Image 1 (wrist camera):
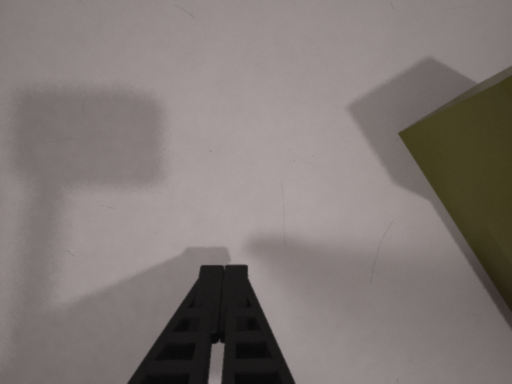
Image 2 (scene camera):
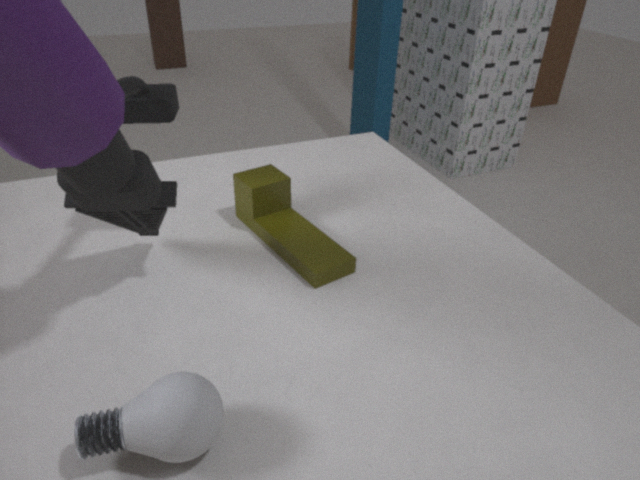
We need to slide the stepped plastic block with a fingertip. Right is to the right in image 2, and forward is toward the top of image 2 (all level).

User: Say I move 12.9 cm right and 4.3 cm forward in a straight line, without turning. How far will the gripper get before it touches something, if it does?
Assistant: About 9.4 cm
